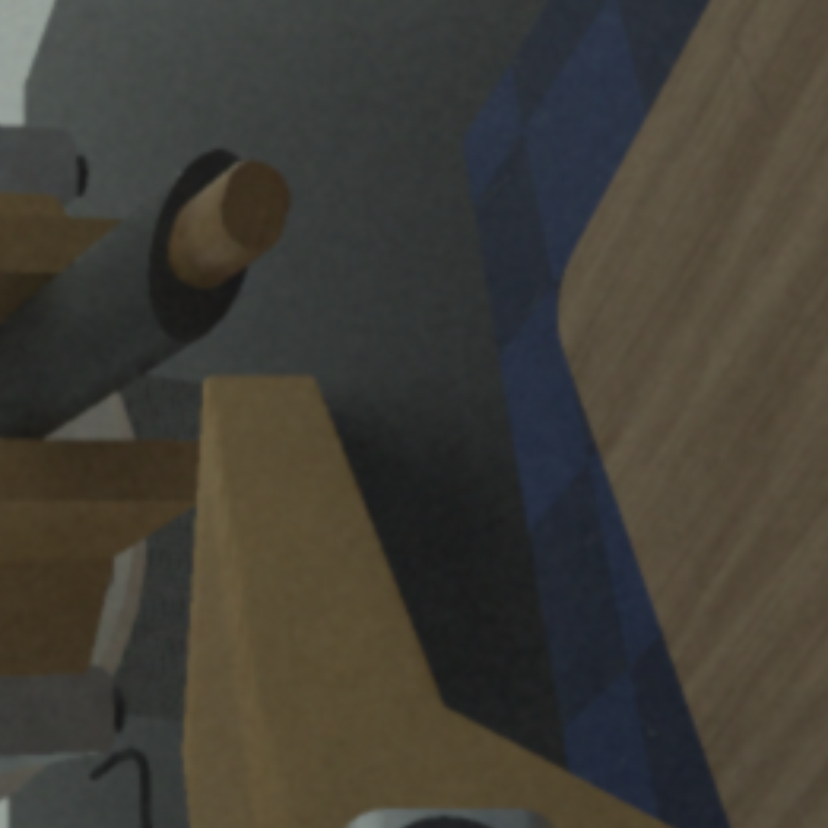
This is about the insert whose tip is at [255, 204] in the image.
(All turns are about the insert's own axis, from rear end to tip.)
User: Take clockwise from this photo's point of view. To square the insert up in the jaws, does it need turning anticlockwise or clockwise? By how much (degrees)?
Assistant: 22 degrees anticlockwise

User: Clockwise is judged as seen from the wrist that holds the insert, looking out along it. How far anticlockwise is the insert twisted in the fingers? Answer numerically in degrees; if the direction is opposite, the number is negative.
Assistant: 22

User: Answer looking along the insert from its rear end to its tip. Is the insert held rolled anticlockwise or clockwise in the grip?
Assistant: Anticlockwise

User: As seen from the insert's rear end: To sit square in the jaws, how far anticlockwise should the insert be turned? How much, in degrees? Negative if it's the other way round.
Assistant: -22
